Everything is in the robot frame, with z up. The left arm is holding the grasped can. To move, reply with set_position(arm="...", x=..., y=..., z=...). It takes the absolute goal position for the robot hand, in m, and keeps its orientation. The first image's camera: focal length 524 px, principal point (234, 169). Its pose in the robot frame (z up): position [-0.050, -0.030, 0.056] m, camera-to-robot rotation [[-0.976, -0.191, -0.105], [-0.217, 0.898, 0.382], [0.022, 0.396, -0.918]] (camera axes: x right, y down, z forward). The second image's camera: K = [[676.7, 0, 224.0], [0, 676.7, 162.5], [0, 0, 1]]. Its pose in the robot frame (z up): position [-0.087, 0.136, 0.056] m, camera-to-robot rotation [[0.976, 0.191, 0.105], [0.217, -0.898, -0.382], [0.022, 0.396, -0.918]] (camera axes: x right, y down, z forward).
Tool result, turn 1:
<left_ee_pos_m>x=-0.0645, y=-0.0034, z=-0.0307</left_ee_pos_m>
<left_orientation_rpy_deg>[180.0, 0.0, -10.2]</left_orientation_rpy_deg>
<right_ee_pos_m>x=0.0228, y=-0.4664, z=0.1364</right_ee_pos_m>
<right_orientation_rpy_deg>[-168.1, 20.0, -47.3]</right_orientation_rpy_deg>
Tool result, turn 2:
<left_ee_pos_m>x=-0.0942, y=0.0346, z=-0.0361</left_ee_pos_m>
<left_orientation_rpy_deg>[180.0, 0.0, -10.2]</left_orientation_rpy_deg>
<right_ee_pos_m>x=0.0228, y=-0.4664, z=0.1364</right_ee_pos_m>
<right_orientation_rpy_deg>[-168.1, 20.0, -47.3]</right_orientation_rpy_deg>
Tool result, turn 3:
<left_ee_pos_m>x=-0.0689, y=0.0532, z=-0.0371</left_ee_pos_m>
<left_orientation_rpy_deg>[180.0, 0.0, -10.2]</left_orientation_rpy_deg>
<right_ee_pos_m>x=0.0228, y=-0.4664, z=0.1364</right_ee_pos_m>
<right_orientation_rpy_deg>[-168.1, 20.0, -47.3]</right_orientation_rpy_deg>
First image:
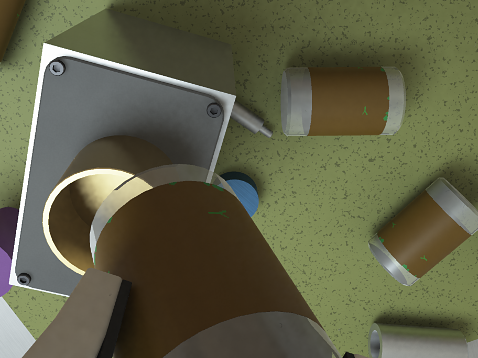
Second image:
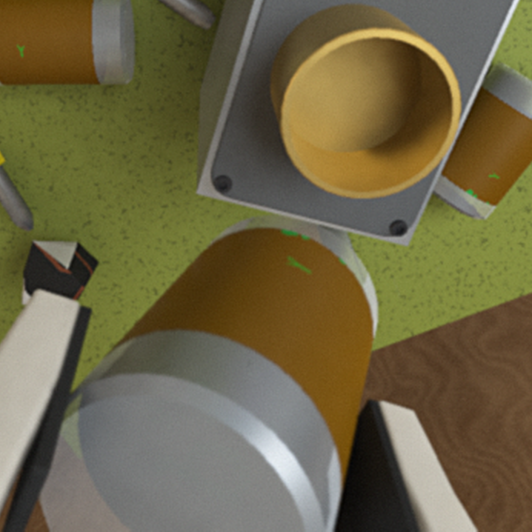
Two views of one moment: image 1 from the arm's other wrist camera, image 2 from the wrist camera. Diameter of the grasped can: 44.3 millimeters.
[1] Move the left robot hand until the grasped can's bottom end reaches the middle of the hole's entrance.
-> set_position(arm="left", x=-0.0464, y=0.0872, z=-0.0863)
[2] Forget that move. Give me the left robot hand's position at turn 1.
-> x=-0.0645, y=-0.0034, z=-0.0307
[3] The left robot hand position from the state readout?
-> x=-0.0689, y=0.0532, z=-0.0371
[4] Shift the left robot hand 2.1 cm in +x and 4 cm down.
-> set_position(arm="left", x=-0.0479, y=0.0532, z=-0.0771)
